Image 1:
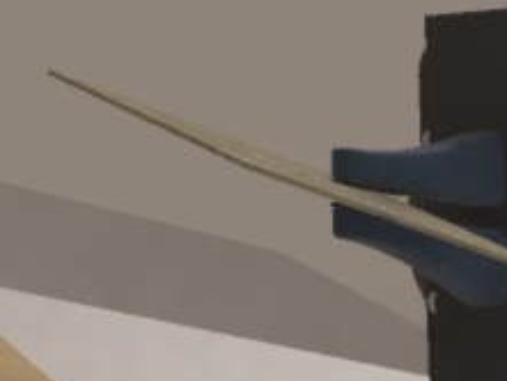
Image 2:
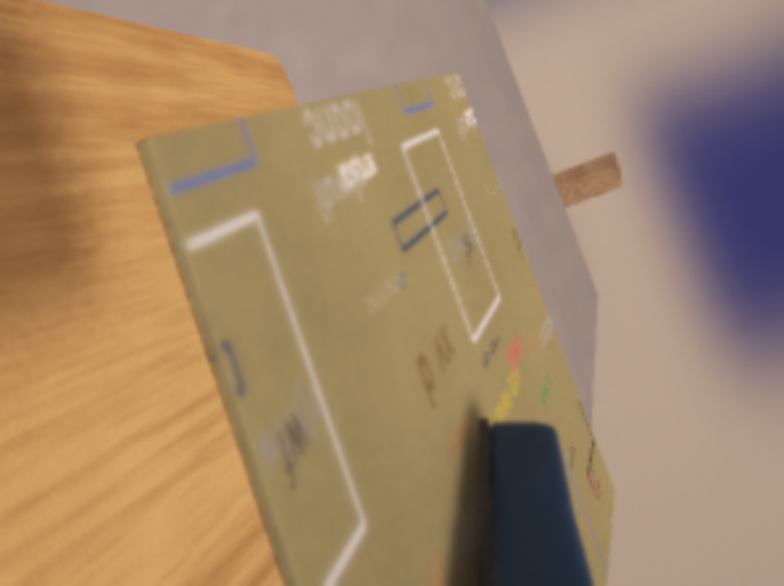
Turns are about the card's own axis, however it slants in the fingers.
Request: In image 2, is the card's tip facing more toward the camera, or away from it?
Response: Away

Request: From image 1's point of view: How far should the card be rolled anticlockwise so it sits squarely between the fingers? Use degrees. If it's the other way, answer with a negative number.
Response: 21

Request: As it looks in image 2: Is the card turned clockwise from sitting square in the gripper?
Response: No

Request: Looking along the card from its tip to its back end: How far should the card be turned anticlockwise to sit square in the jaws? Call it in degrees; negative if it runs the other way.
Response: 21
